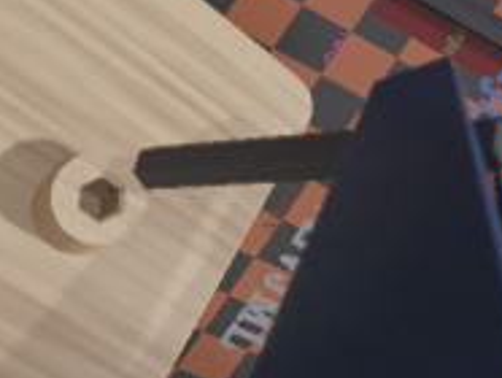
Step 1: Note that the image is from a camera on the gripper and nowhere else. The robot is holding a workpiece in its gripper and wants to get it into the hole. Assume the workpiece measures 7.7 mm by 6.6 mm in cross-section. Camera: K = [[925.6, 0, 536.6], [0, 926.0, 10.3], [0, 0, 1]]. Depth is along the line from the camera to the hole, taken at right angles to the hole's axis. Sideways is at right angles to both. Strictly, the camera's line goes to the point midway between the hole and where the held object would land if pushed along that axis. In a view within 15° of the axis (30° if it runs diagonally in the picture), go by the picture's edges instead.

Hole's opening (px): (101, 197)
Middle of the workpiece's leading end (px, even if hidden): (150, 167)
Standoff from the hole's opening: 18.4 mm
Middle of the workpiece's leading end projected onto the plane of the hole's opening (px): (103, 194)
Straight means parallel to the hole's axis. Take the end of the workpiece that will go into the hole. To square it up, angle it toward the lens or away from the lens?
Away from the lens
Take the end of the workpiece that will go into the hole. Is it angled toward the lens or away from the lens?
Toward the lens
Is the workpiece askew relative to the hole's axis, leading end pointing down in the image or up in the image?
Up
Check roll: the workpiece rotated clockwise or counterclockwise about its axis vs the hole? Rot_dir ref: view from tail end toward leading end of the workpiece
Clockwise
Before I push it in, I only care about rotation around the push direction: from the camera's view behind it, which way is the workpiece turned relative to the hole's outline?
Clockwise
